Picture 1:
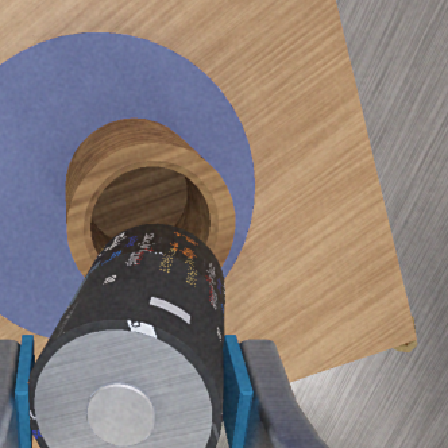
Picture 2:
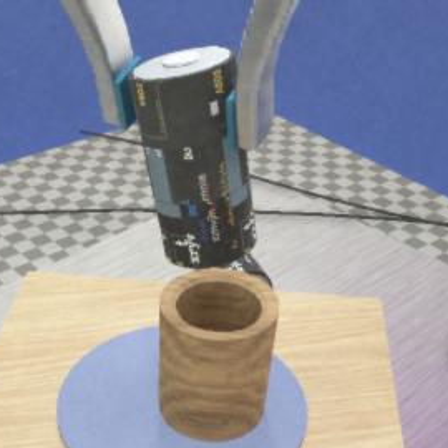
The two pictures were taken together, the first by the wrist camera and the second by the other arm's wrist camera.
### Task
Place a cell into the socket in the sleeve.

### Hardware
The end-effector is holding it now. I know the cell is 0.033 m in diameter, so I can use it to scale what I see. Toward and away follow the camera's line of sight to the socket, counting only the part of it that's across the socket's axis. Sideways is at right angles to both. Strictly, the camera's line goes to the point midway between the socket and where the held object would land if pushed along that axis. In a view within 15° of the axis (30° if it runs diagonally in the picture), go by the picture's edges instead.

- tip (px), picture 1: [156, 288]
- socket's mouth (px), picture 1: [151, 228]
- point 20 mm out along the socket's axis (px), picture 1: [160, 249]
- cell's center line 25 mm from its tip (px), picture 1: [145, 328]
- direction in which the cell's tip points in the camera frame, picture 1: [0.19, -0.31, 0.93]
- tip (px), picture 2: [210, 246]
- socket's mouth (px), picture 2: [219, 301]
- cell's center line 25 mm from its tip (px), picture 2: [199, 178]
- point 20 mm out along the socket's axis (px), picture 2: [222, 257]
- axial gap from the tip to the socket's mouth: 28 mm
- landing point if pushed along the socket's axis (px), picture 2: [206, 310]
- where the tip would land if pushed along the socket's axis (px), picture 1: [143, 253]
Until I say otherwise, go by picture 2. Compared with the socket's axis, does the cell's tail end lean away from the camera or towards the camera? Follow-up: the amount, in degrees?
5.0° away
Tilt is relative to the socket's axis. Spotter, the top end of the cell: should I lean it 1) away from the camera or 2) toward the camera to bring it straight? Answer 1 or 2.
2
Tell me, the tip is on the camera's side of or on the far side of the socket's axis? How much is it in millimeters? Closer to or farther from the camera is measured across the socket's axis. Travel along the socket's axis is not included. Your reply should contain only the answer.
6 mm to the camera's side
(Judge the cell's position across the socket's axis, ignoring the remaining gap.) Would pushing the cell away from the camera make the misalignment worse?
No
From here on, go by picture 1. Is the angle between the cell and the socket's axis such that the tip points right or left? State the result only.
right
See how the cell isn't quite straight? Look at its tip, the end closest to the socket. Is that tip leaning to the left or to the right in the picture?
Right
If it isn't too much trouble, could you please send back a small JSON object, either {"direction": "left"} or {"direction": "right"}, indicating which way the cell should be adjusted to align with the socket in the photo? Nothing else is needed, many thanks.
{"direction": "right"}
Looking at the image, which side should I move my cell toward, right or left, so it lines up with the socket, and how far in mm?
Right, 5 mm
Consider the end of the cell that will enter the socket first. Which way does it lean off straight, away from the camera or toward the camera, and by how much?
Away from the camera, 5.0°
